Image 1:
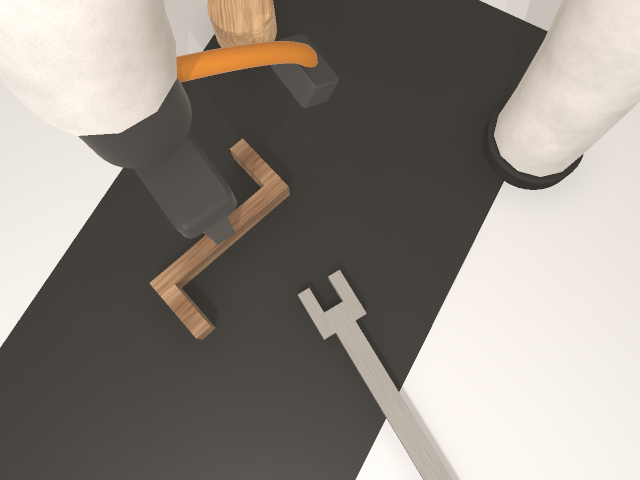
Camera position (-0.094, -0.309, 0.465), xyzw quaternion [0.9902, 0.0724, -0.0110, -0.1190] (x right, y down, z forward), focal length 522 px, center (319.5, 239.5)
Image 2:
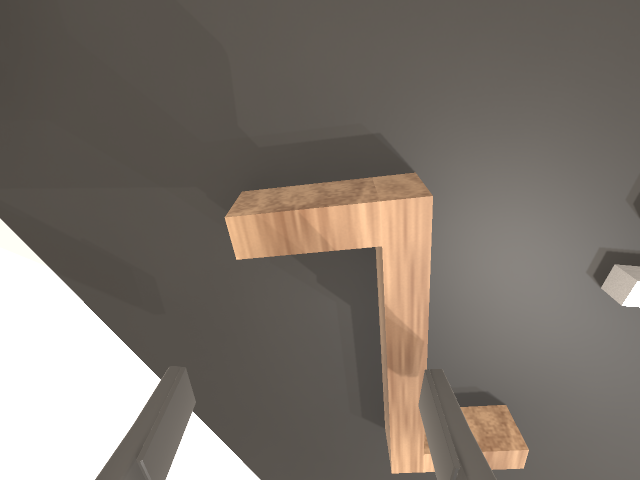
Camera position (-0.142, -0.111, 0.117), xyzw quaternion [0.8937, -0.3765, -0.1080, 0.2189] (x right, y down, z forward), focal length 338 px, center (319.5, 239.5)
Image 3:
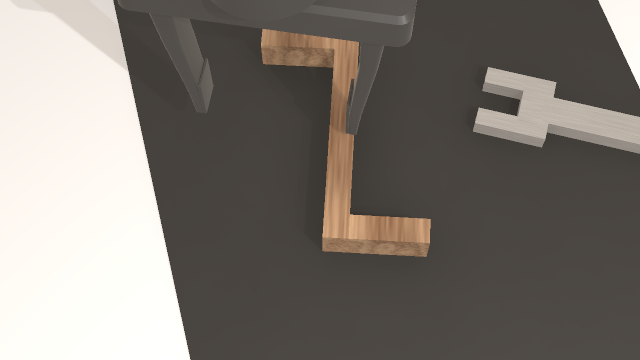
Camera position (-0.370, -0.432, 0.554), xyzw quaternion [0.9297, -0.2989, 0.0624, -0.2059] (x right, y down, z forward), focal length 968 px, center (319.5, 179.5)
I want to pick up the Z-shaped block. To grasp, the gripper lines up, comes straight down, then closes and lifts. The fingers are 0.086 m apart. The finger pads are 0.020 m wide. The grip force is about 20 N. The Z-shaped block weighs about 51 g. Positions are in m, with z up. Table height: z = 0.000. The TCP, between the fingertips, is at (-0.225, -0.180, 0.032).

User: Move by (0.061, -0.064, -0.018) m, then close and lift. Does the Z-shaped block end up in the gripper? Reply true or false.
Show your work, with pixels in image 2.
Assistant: Open fingertips: (415, 353) and (627, 355)
Their height above the table: 0.014 m
Way in: a finger hits the Z-shaped block at (414, 385).
Answer: false

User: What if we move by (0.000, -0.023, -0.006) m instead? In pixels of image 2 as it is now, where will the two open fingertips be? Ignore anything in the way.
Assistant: (244, 399) and (453, 401)

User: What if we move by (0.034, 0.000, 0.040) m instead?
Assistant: (210, 461) and (582, 468)
